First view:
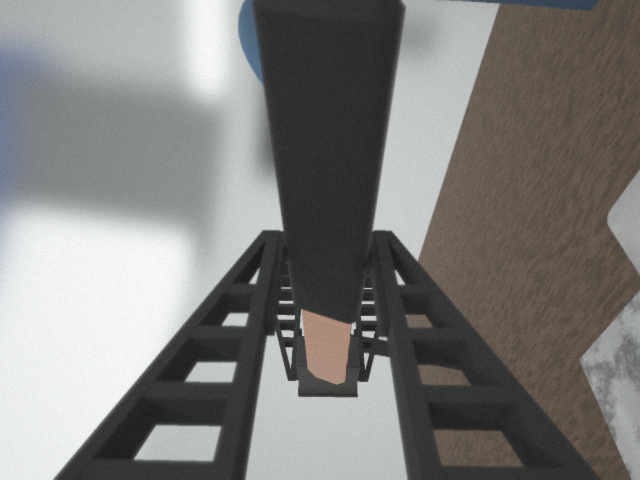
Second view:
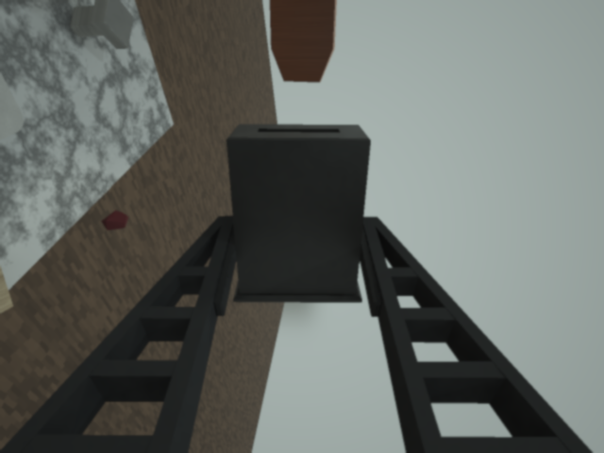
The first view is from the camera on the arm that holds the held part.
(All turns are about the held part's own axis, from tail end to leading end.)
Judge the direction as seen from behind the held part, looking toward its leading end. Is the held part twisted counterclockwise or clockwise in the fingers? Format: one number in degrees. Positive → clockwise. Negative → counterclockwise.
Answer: 19
